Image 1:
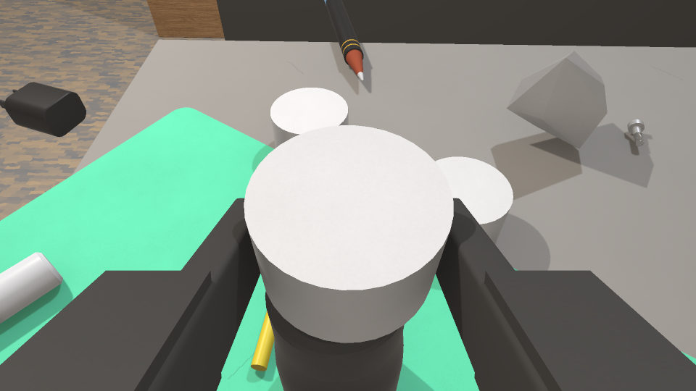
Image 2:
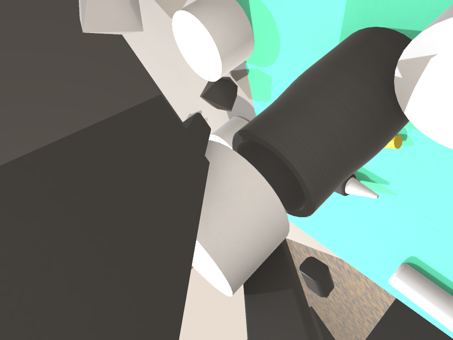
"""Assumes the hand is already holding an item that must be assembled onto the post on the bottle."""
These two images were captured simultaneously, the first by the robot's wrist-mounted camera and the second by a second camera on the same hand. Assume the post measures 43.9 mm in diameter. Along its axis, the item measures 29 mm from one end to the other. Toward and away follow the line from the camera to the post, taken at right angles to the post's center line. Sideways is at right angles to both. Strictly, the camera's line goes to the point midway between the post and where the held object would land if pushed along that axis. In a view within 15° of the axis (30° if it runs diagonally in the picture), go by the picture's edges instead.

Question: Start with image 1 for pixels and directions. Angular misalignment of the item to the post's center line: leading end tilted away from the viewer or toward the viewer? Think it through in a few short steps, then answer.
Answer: Leading end at (347, 259)
20 mm back along its center line: (348, 217)
If it were straight, that would be at (347, 213)
The difference has a component of 3.9 px toward the viewer
At about 3.08 px/mm, that's 3.9 / 3.08 = 1.3 mm
Its back end leans asin(1.3 / 20) = 4° that way, so its leading end points away from the viewer
=> Away
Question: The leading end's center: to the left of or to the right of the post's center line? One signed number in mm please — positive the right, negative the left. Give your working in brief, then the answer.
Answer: Leading end at (347, 259), post at (337, 287)
Gap along the axis ≈ 13.5 mm
Pushed straight on, it lands at (347, 284)
Its miss has a component of 10.3 px to the right
Scale that way ≈ 3.27 px/mm
Offset = 10.3 / 3.27 = 3.1 mm
=> 3.1
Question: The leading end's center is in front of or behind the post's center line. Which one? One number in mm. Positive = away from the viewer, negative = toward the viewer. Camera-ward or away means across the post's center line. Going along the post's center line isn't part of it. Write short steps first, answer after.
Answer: Image 1: leading end at (347, 259), post at (337, 287)
Image 2: leading end at (239, 191), post at (269, 176)
Let g be the gap along the axis, d the offset away from image 1's camera, and s the offset to the right in image 1
s ≈ 3.2 mm
In image 1 it looks 7.7 mm out along the axis: 0.51 g + 0.86 d - 0.02 s = 7.7
In image 2 it looks 12.2 mm out along the axis: 0.92 g + 0.38 d - 0.14 s = 12.2
Solving: g = 13.3 mm, d = 1.2 mm
=> 1.2
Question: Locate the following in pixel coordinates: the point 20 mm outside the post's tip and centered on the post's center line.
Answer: (336, 248)
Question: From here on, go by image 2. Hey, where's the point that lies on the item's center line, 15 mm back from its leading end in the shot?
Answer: (211, 217)
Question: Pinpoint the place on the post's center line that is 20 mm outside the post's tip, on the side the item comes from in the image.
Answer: (233, 209)
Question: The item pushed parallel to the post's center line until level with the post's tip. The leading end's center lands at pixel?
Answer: (263, 170)
